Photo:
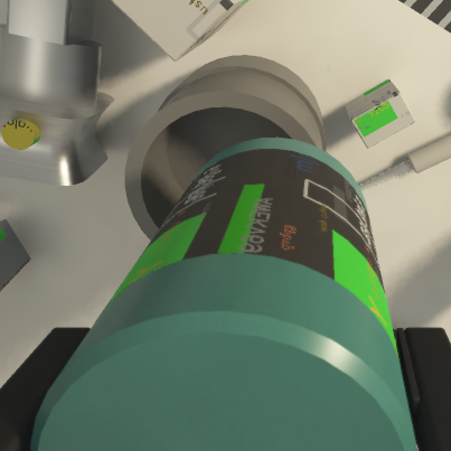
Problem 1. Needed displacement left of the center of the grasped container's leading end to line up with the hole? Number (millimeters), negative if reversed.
20.3
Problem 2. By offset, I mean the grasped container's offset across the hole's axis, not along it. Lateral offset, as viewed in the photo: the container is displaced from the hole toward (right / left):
Right
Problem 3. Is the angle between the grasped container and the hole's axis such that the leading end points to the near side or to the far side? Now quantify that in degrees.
far side, 1°
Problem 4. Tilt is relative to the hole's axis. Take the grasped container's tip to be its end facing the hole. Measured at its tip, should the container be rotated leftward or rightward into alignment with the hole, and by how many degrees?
Leftward, 3°
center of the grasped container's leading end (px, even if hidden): (276, 223)
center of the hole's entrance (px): (226, 188)
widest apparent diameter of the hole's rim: 170 px
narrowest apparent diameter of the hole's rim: 152 px
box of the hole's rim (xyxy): [141, 107, 310, 260]
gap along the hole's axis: 27.5 mm
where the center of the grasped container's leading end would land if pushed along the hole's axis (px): (279, 188)
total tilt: 3°
